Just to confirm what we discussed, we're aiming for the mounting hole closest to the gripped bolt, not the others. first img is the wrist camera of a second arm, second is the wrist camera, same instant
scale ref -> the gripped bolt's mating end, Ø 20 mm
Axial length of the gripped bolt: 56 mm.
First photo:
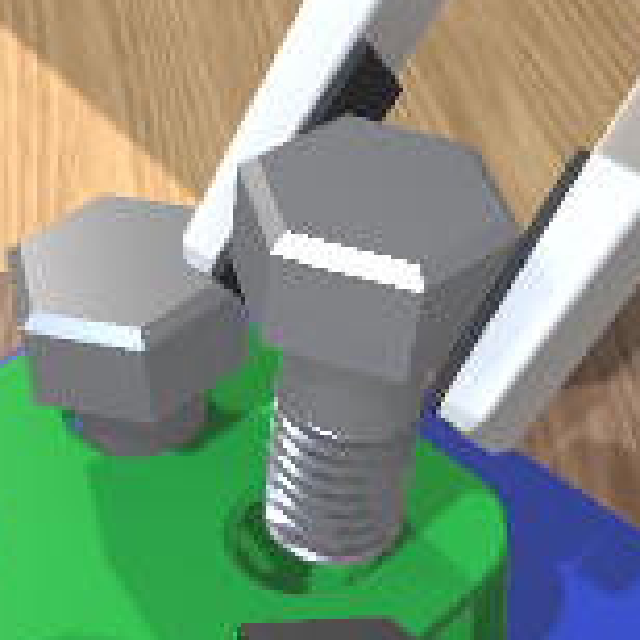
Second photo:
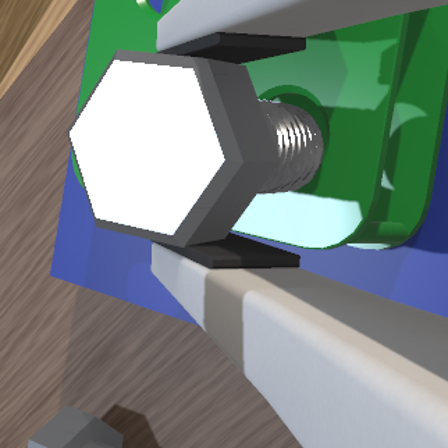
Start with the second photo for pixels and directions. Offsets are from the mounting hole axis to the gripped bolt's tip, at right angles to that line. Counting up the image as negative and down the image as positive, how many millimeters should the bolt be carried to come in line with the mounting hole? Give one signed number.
-2 mm
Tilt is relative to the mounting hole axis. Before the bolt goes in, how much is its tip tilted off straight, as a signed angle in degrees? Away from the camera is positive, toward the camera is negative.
+7°
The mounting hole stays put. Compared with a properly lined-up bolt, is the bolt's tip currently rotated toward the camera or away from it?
The tip is rotated 7° away from the camera.
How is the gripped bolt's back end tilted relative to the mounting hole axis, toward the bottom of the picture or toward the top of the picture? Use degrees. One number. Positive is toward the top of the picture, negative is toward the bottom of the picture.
-4
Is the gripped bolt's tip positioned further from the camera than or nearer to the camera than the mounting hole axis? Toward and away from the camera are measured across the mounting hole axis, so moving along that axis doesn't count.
Nearer
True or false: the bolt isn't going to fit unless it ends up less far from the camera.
False
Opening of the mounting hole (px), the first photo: [308, 528]
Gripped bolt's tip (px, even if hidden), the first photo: [330, 516]
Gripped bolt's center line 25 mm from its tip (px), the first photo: [351, 379]
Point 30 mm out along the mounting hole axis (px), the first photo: [299, 369]
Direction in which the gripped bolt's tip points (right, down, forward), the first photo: [-0.10, 0.82, 0.57]
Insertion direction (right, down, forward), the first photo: [0.03, 0.80, 0.60]
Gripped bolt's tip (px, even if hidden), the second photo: [283, 147]
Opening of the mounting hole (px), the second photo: [283, 137]
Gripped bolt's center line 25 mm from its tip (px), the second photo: [230, 146]
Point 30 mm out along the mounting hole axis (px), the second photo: [203, 122]
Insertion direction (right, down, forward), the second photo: [0.61, 0.09, 0.79]
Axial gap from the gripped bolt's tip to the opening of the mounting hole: 2 mm
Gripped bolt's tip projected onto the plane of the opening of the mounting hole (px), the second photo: [289, 148]
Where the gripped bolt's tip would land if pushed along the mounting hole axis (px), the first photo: [330, 528]
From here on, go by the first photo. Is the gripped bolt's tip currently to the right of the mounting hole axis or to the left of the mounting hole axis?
Right
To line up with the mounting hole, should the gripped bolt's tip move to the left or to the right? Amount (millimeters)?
3 mm left
